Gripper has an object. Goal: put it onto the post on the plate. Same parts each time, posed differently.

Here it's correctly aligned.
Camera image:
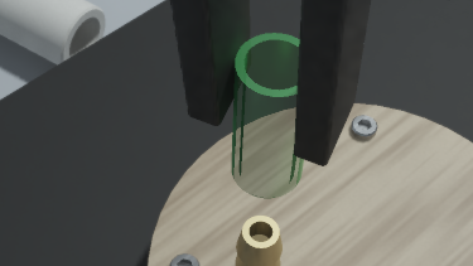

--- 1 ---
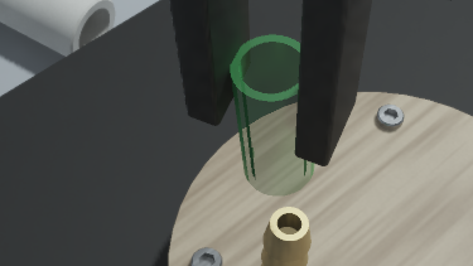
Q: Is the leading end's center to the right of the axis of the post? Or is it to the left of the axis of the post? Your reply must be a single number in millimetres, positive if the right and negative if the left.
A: -3.0
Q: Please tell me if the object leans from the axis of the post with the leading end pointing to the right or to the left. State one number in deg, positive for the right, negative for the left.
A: 5
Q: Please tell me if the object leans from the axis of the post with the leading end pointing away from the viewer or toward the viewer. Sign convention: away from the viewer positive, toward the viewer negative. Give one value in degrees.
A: 3

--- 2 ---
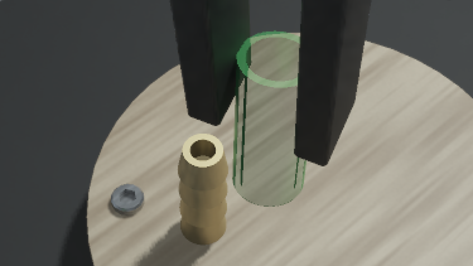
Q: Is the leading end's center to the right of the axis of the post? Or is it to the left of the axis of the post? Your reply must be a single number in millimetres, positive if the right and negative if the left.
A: 11.1
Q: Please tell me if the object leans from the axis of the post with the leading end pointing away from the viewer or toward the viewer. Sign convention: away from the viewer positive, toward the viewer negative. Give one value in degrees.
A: -7

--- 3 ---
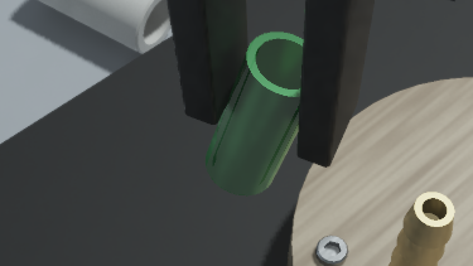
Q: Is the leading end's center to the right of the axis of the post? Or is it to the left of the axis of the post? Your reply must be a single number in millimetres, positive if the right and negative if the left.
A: -33.6
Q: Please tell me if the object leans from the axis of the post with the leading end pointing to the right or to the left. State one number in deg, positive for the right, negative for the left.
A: -12
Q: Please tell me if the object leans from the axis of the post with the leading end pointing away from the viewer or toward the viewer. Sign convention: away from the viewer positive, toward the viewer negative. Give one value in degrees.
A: -3

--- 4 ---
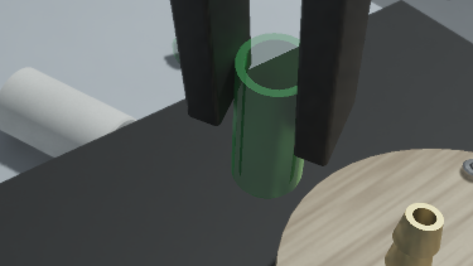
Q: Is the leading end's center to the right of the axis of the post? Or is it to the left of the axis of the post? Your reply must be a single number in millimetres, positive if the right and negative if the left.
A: -28.3
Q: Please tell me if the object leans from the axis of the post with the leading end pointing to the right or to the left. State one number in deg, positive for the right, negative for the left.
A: 1
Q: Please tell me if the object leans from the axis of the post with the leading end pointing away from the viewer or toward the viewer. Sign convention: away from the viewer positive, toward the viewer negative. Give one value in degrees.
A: 16

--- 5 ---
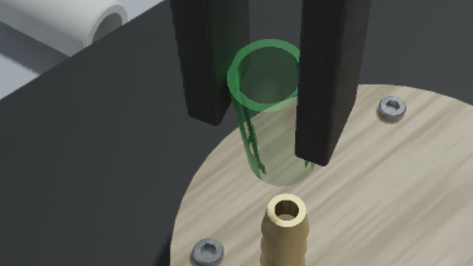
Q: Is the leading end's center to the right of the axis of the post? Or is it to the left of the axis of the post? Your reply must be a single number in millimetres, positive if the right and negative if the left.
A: -1.3
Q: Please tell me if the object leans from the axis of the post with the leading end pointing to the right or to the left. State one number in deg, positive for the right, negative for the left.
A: 6
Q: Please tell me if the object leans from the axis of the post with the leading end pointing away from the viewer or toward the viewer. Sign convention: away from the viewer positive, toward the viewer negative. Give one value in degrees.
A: 11

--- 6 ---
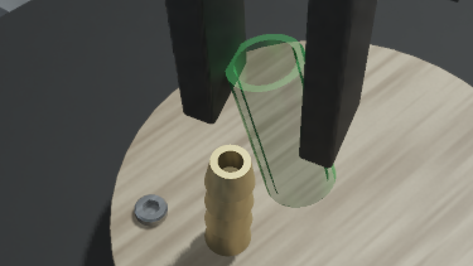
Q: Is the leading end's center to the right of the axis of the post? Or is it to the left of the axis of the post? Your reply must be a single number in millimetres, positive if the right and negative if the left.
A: 12.0
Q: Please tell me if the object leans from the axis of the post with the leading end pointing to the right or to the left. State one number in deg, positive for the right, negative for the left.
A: 16
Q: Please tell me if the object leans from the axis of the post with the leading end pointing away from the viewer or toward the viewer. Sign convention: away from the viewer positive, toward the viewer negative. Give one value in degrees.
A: -5

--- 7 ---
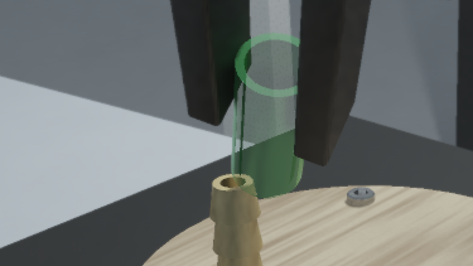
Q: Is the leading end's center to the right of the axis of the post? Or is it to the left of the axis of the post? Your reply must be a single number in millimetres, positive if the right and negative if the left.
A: 5.9
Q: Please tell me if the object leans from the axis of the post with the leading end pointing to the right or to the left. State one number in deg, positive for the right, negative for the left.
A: -4
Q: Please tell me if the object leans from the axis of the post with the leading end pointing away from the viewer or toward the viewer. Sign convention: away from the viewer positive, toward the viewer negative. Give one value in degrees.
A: 33
